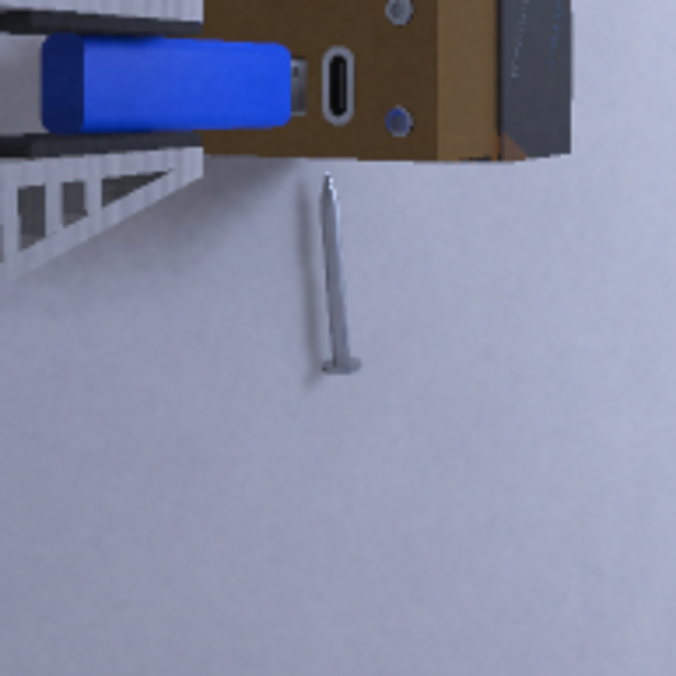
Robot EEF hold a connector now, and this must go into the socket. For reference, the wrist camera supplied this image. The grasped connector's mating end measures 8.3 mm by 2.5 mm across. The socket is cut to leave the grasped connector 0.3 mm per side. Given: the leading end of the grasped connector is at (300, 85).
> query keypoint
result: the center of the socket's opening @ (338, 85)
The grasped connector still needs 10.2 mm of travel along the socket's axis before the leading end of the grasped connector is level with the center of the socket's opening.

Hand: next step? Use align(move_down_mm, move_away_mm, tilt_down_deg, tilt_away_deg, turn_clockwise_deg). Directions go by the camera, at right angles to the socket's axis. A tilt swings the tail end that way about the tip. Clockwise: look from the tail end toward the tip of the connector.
align(0.0, 0.0, 0, 0, 0)
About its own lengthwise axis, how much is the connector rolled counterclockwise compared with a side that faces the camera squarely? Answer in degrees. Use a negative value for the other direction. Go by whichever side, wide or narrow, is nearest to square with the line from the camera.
0
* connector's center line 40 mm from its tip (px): (104, 84)
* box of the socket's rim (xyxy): [329, 54, 347, 116]
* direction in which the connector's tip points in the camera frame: [0.39, 0.01, 0.92]
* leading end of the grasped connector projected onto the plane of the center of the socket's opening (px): (338, 85)
